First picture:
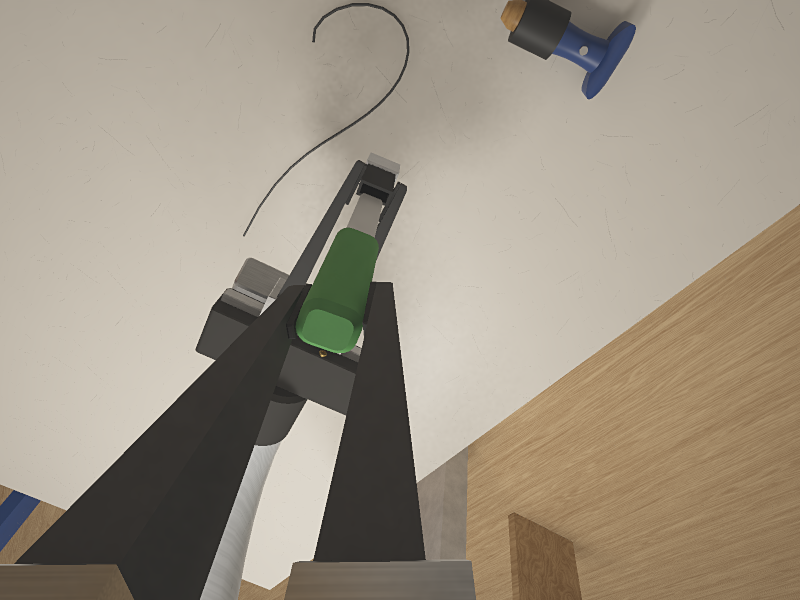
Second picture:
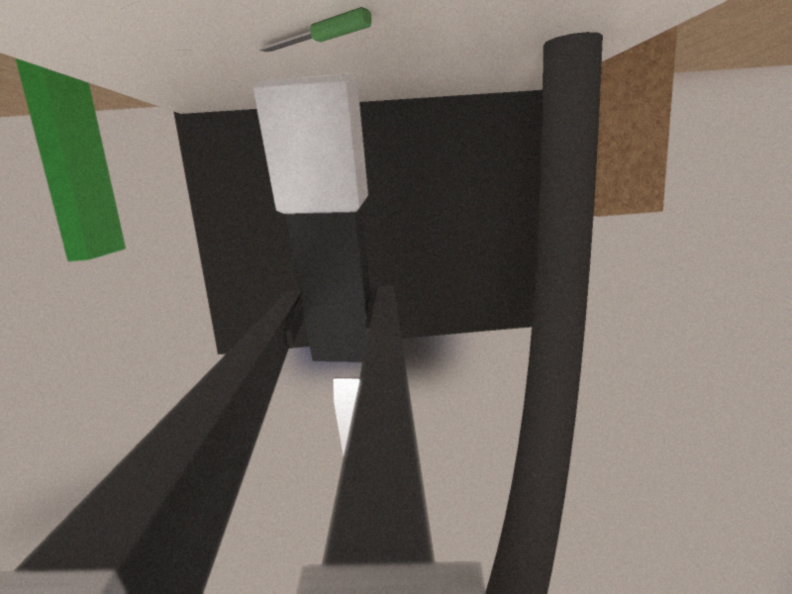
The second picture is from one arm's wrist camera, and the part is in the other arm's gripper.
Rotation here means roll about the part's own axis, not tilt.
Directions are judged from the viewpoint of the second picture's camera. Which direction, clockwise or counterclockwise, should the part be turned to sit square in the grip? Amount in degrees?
clockwise, 25°
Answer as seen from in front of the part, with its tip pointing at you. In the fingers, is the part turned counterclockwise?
yes
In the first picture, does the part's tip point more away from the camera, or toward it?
away
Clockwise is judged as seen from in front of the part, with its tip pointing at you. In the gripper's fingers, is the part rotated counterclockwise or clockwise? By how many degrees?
counterclockwise, 25°
